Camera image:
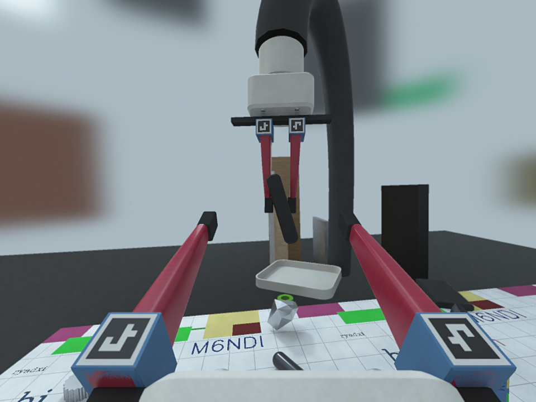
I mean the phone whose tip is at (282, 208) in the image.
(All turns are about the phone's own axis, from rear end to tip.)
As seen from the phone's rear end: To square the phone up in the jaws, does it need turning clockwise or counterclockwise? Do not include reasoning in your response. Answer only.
counterclockwise
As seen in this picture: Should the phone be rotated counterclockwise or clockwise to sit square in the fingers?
clockwise
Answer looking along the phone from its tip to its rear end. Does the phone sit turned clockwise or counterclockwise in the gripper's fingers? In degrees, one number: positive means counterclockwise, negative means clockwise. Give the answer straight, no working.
+17
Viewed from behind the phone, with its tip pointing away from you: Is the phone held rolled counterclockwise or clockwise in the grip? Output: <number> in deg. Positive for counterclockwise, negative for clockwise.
-17
